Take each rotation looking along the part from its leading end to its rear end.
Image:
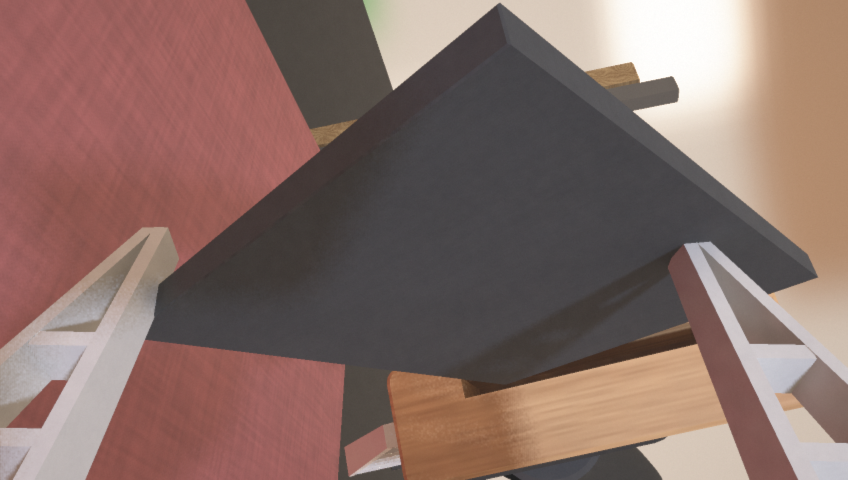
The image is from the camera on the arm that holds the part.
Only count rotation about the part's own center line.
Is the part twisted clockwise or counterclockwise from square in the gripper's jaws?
Clockwise
